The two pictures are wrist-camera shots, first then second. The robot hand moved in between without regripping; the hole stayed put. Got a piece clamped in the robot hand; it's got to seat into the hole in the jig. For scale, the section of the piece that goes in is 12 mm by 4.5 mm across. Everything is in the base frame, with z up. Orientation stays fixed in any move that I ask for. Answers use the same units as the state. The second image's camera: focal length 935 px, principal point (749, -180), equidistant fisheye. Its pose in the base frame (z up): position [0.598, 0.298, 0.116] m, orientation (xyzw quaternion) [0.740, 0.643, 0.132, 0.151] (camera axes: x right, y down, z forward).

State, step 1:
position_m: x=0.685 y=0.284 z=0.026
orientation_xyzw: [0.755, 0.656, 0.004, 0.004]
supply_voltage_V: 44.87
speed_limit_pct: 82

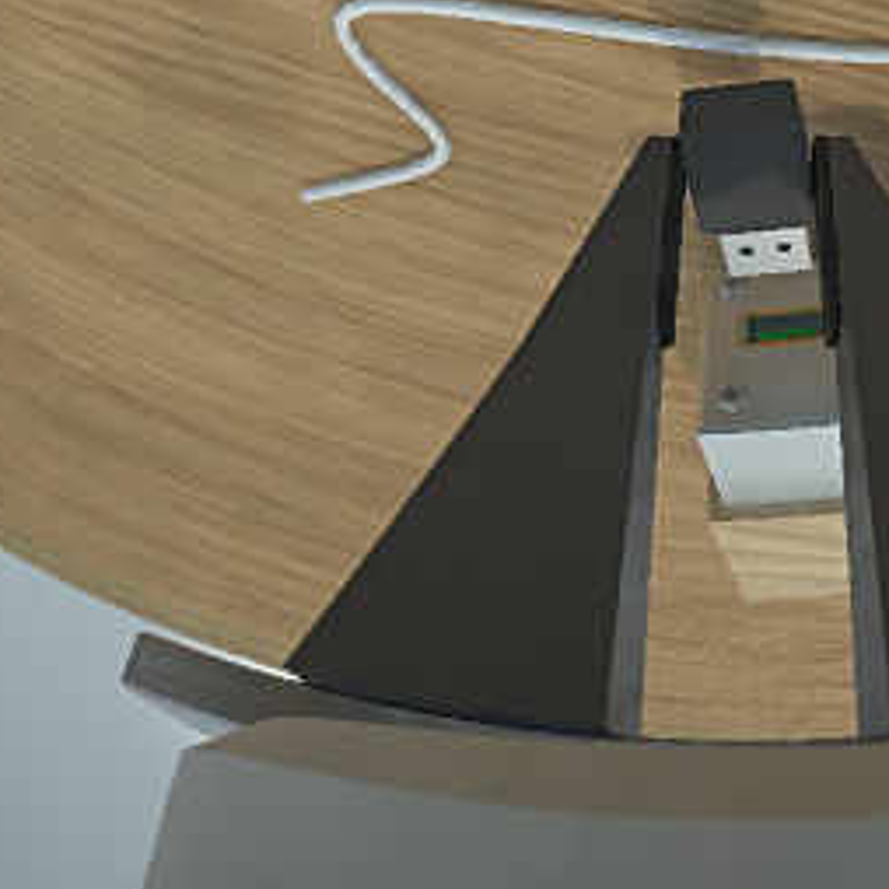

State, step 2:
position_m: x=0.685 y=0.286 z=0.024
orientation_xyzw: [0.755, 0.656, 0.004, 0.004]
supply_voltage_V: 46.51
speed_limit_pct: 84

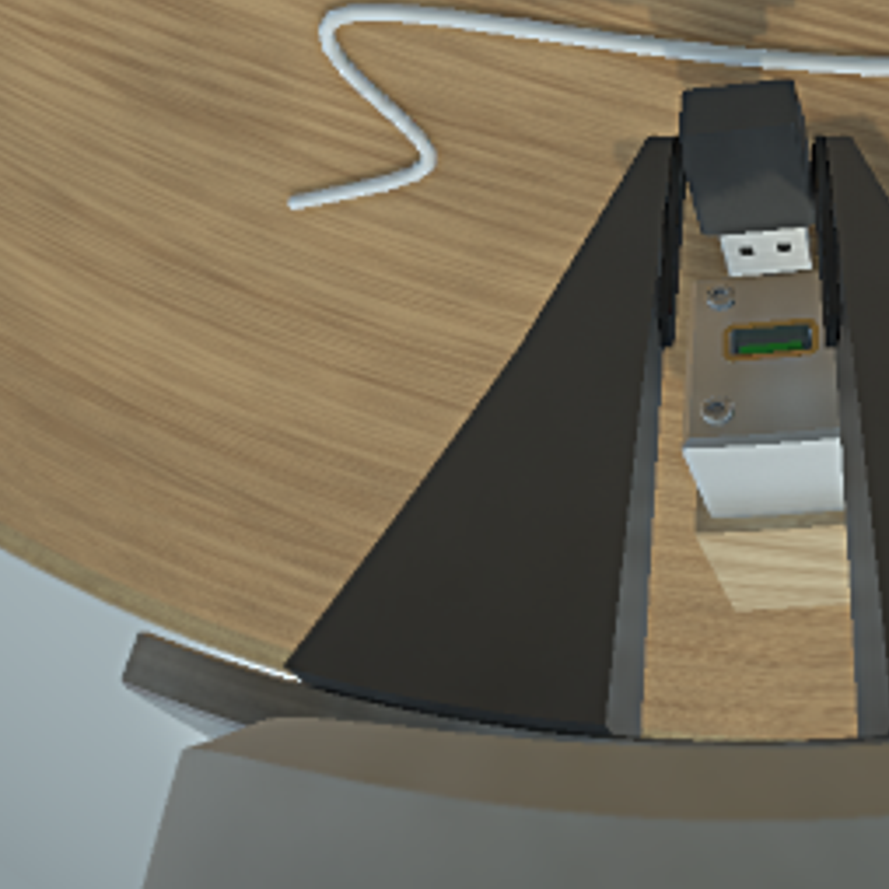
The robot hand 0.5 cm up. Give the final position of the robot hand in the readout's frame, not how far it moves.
x=0.685 y=0.286 z=0.029
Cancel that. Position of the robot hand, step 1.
x=0.685 y=0.284 z=0.026
